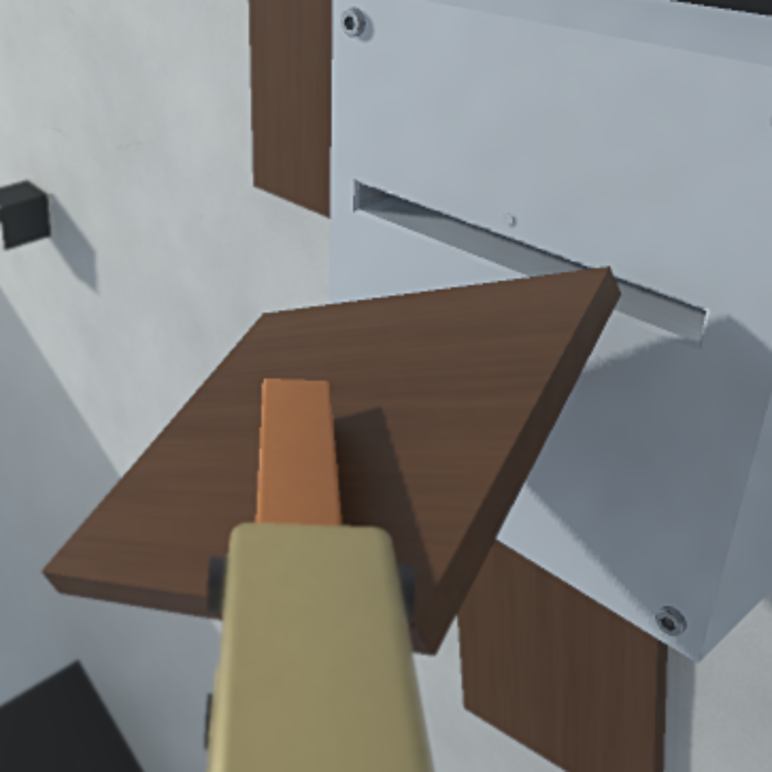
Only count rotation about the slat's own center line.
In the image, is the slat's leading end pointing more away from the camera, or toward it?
Away
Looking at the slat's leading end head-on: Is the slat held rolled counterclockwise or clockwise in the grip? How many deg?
Clockwise, 25.6°
